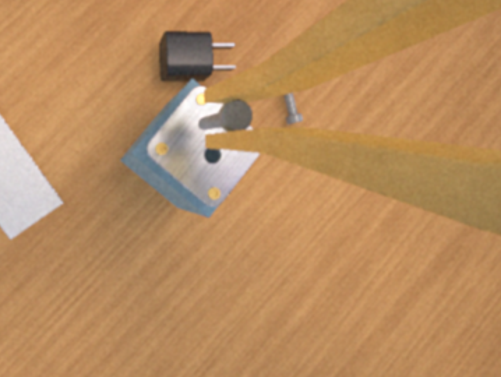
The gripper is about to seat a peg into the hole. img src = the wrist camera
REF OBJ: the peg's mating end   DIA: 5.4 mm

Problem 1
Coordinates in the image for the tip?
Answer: (204, 123)
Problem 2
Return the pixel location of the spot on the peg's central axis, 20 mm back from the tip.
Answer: (222, 119)
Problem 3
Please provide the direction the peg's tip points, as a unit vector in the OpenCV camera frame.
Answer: [-0.17, -0.05, 0.98]
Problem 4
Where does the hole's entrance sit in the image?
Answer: (212, 154)
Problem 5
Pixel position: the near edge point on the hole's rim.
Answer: (204, 157)
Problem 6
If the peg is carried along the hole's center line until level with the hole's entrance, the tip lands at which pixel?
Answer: (195, 128)
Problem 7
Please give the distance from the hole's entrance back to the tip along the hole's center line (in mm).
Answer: 13.7
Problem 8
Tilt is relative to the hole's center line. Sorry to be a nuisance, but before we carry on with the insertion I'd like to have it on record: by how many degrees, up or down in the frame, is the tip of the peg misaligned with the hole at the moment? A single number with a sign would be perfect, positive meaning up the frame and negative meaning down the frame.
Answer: +4°
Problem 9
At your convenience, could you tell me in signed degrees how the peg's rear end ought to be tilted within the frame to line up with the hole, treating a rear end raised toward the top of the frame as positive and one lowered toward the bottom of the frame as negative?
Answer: +4°
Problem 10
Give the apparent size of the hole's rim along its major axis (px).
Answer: 17
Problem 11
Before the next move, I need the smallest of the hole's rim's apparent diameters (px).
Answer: 17
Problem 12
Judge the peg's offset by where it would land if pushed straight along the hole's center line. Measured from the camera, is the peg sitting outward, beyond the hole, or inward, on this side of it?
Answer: Inward
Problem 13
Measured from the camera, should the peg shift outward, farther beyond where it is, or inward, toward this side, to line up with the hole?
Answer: Outward
